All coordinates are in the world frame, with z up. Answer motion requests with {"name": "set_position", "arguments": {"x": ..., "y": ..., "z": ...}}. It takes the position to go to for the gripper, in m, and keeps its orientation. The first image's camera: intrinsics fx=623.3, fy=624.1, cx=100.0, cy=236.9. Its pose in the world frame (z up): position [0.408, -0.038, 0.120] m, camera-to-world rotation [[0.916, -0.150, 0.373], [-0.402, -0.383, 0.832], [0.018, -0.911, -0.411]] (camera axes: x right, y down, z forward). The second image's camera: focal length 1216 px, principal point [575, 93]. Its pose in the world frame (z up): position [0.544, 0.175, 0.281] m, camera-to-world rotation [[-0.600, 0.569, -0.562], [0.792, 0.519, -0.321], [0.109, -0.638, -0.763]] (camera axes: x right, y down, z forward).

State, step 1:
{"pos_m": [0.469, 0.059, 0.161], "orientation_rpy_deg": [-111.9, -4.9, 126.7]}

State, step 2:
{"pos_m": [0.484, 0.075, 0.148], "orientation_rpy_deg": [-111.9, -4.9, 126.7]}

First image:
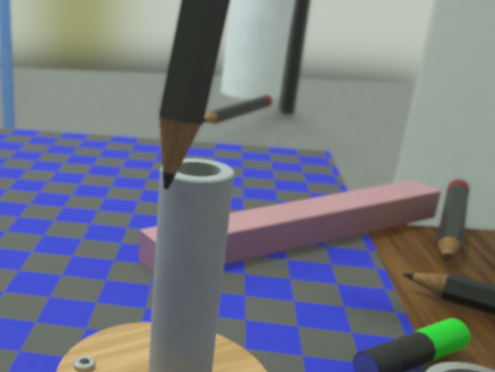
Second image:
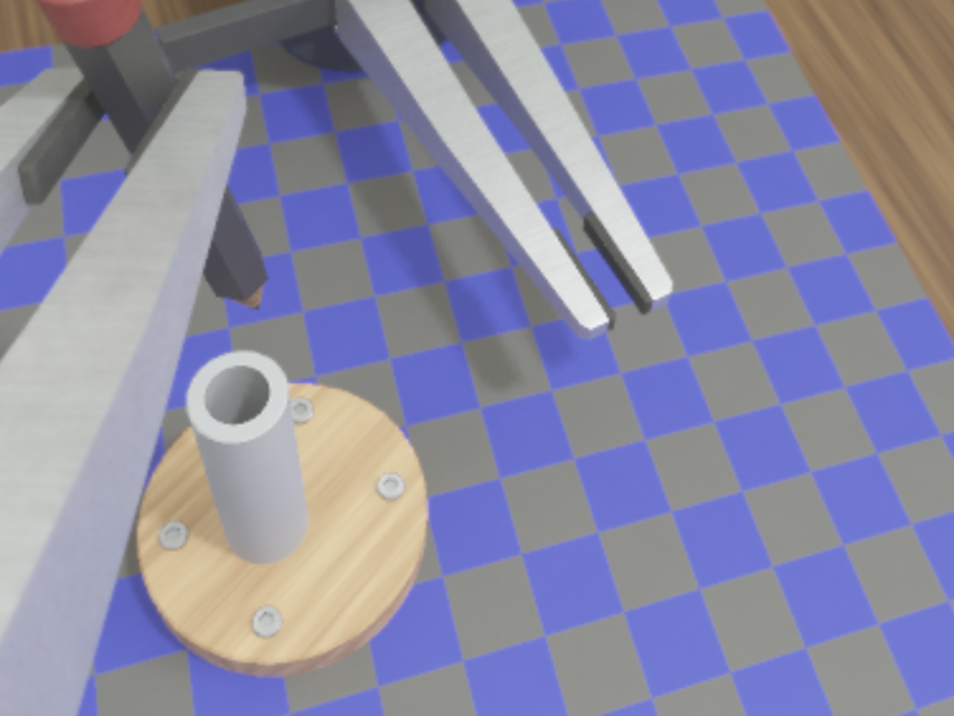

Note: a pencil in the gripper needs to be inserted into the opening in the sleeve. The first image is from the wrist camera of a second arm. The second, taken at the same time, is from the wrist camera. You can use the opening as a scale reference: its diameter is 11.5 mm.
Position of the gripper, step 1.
[0.469, 0.059, 0.161]

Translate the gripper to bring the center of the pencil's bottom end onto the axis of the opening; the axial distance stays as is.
{"name": "set_position", "arguments": {"x": 0.498, "y": 0.085, "z": 0.148}}

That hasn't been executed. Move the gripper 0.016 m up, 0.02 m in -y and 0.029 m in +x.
{"name": "set_position", "arguments": {"x": 0.513, "y": 0.055, "z": 0.164}}
